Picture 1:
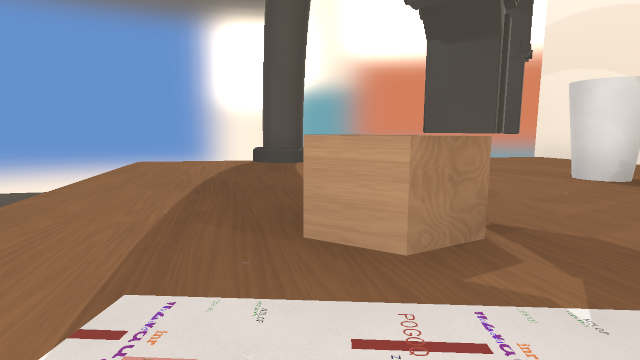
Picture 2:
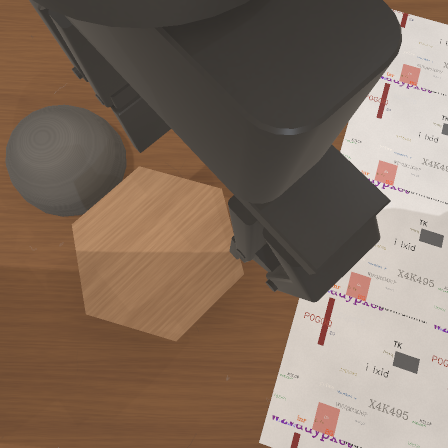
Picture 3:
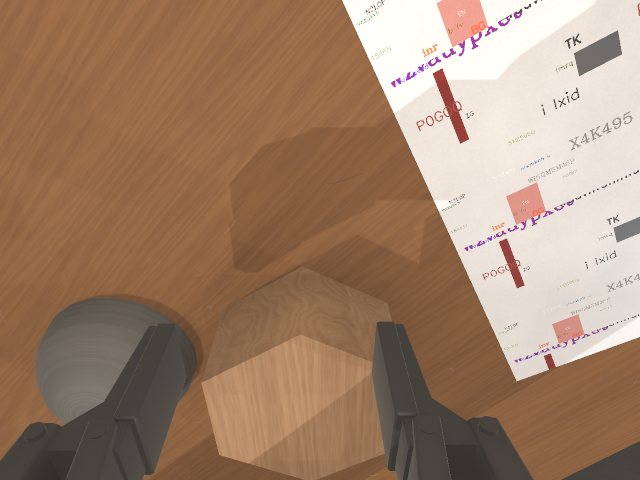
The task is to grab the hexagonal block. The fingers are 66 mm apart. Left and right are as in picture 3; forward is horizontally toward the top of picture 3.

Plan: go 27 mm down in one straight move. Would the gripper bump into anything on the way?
Yes
